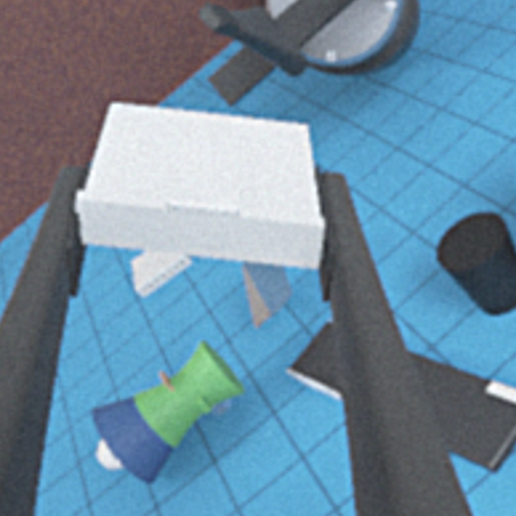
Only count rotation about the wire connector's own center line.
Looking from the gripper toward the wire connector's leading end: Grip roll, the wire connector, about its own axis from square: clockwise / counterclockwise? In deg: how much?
5 deg clockwise
